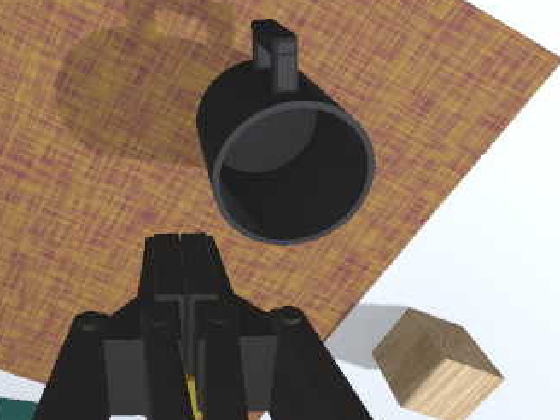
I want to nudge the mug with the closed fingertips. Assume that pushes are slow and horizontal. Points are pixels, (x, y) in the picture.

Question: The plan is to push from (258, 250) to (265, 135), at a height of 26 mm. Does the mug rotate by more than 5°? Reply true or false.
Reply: false
